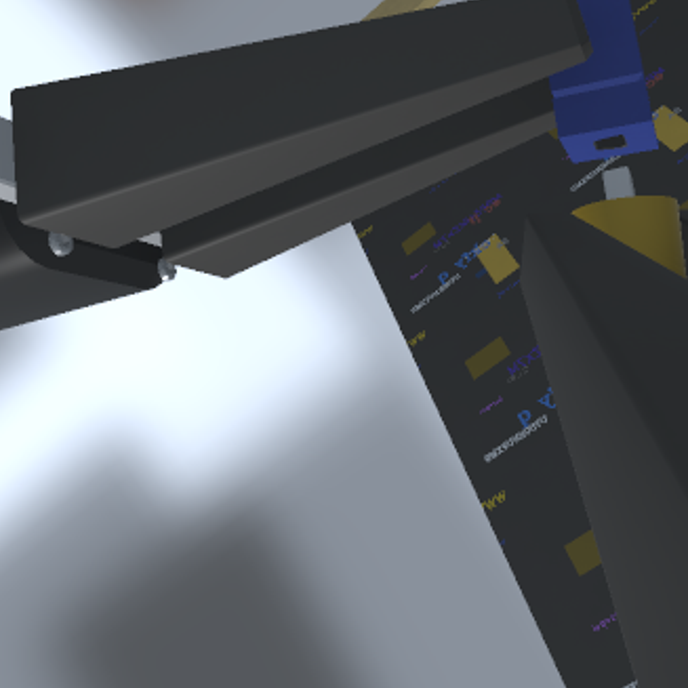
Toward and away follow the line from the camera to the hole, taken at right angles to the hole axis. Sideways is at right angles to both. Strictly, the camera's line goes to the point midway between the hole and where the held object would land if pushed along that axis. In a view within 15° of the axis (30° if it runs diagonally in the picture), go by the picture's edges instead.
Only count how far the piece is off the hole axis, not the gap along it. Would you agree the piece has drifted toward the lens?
Yes
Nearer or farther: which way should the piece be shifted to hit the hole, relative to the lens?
Farther
